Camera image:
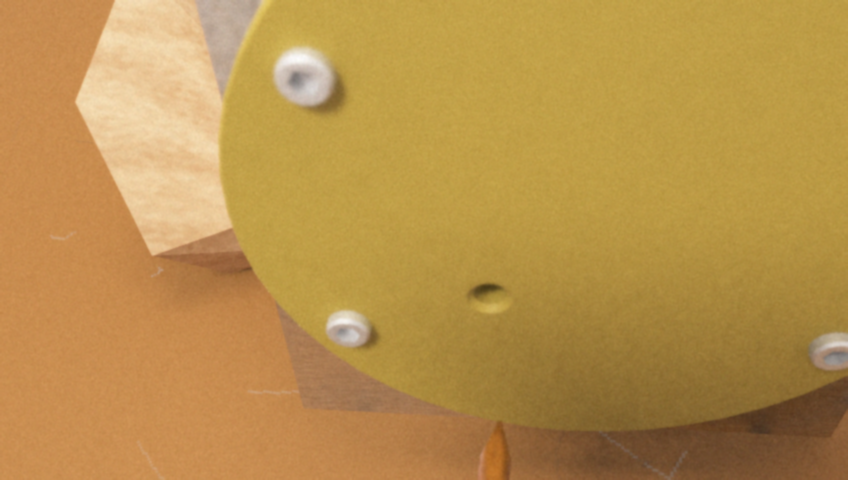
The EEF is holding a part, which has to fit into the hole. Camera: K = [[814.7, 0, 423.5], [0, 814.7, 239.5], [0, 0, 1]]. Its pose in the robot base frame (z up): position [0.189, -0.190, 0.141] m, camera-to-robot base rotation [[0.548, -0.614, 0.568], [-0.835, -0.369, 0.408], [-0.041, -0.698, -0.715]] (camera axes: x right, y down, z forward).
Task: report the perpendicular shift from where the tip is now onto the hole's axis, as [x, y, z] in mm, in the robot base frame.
[-1.0, 1.9, 12.4]
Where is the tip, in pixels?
[499, 422]
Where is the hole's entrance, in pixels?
[489, 298]
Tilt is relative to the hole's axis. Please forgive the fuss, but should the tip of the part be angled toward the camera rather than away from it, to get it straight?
Yes
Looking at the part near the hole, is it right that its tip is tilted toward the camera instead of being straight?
No
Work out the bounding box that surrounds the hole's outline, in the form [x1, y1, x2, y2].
[473, 288, 505, 309]
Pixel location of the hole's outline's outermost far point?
[489, 309]
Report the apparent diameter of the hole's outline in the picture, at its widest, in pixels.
33
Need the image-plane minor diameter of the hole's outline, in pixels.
21
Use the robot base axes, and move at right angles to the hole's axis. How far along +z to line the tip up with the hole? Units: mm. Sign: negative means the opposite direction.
12.4
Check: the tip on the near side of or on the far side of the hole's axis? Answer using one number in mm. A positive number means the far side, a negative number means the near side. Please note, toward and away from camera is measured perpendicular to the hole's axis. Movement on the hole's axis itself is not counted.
12.4
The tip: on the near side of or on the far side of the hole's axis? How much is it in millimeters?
12.4 mm to the far side
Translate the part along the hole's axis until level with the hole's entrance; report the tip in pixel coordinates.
[501, 351]
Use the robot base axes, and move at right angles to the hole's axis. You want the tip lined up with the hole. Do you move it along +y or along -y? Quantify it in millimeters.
1.9 mm +y
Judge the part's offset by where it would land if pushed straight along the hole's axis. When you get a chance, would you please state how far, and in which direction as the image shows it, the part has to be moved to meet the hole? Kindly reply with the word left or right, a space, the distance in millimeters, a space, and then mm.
left 2.1 mm
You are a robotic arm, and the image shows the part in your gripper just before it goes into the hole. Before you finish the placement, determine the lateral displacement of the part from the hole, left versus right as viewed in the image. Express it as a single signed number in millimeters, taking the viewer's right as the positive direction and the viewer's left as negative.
+2.1 mm
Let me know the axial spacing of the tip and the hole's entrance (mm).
12.4
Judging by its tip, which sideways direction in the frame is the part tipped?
Right
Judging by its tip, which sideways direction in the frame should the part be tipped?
Left
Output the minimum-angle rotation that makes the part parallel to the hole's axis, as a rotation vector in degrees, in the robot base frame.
[3, -6, 4]
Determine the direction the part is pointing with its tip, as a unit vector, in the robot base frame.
[0.91, 0.41, -0.11]
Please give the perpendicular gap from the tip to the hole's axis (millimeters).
12.5
